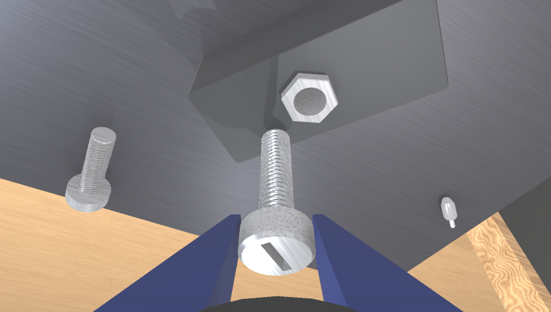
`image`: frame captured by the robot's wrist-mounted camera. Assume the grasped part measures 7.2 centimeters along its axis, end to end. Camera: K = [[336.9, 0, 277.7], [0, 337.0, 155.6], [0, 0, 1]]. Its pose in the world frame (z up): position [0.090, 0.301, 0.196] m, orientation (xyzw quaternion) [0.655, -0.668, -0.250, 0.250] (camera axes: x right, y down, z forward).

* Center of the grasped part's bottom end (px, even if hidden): (275, 139)
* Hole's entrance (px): (310, 102)
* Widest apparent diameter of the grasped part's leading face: 26 px
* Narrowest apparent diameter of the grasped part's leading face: 21 px
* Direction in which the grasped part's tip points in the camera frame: [-0.01, -0.66, 0.75]
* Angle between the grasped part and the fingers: 29°
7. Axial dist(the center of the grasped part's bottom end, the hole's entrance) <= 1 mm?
Yes
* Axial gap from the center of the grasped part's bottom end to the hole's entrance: 0.2 mm
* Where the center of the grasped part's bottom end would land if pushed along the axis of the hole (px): (275, 139)
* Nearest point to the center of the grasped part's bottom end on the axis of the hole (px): (310, 102)
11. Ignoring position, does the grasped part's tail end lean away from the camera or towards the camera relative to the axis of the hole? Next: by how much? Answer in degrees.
0°
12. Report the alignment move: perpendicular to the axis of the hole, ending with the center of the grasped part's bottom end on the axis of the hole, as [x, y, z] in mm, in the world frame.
[23.6, -17.6, 0.0]
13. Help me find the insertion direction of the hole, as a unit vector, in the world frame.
[0.00, 0.00, -1.00]
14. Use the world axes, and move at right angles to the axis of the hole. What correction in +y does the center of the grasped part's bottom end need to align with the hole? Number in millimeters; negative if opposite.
-17.6
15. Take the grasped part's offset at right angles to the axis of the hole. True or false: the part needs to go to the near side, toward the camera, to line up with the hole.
True
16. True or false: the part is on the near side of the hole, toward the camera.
False
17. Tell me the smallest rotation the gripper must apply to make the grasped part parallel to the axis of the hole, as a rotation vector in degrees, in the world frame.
[0, 0, 0]
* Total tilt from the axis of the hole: 0°
